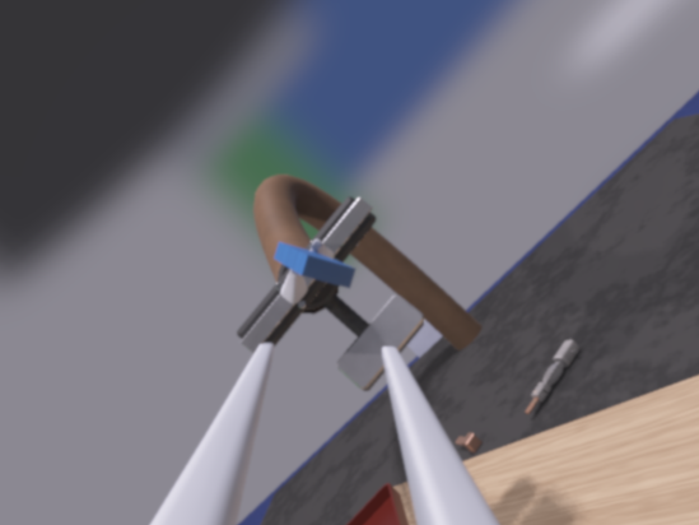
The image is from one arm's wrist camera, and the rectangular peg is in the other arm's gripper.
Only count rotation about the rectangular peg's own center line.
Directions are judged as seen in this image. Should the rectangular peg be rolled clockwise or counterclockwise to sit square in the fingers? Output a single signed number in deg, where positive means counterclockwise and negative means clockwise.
-24

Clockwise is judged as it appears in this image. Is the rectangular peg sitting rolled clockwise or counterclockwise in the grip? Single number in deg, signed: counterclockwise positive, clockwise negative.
+24

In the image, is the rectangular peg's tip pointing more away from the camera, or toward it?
toward
